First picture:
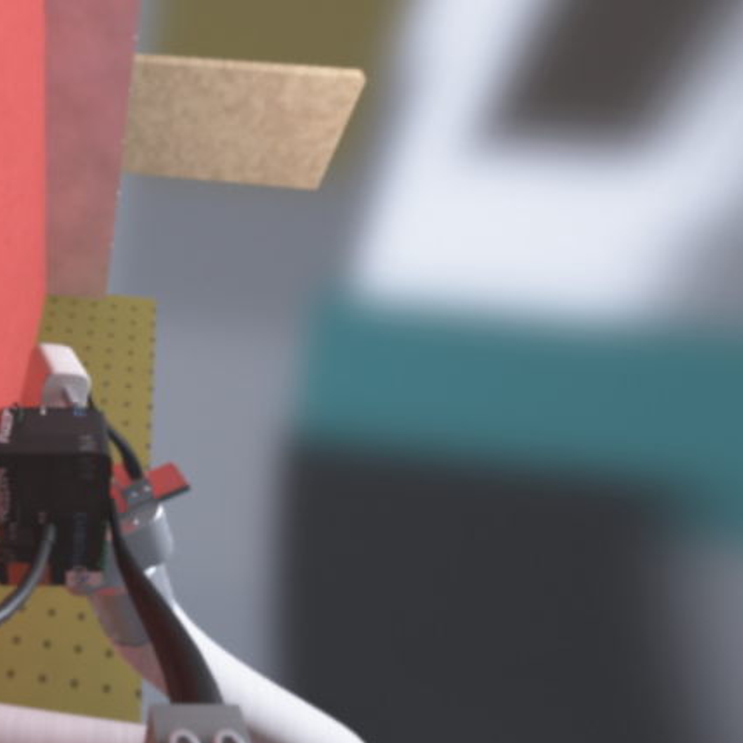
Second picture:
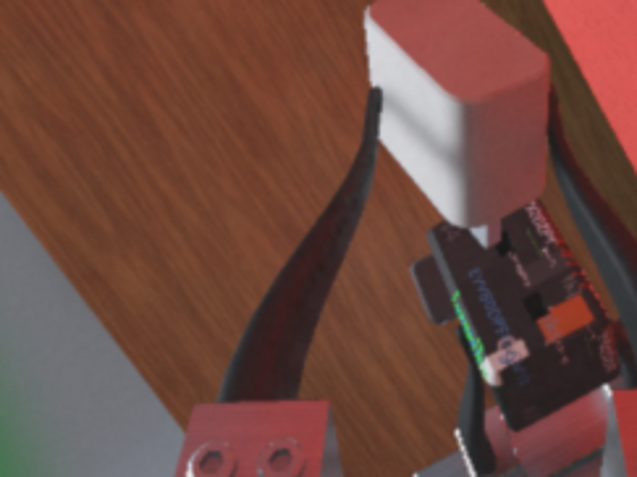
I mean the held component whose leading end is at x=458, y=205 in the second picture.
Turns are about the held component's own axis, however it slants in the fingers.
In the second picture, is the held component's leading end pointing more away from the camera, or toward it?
Away
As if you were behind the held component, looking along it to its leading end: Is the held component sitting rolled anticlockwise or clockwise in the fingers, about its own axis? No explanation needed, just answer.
Anticlockwise
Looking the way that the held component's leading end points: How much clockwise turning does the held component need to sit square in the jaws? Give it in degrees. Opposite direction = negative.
32.0
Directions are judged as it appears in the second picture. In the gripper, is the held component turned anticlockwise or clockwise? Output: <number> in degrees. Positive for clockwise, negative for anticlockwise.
-32.0
